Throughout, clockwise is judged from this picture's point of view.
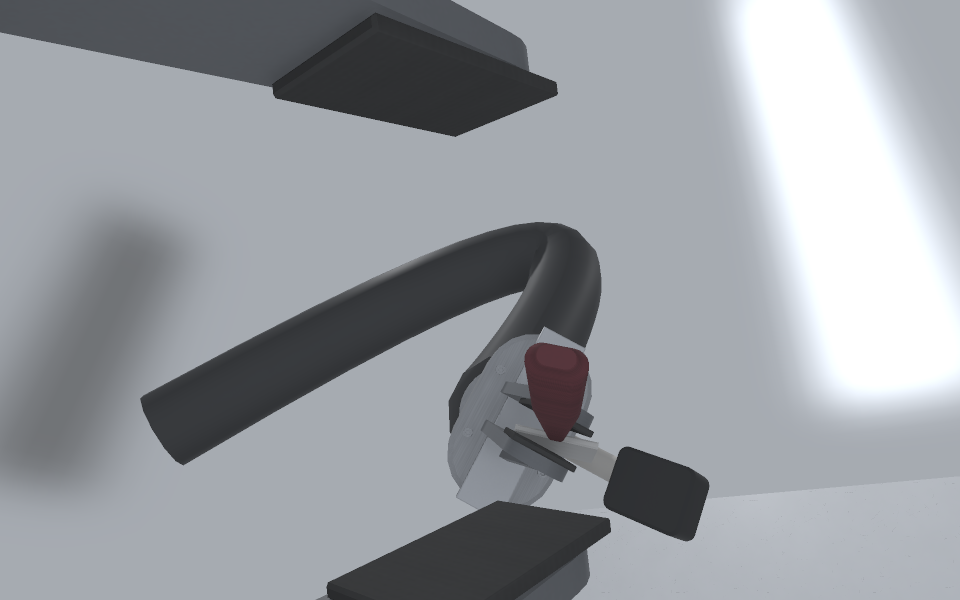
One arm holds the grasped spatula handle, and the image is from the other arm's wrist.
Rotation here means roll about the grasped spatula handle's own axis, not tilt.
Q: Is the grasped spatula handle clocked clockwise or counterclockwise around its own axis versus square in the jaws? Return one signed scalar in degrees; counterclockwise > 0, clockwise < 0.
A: 16
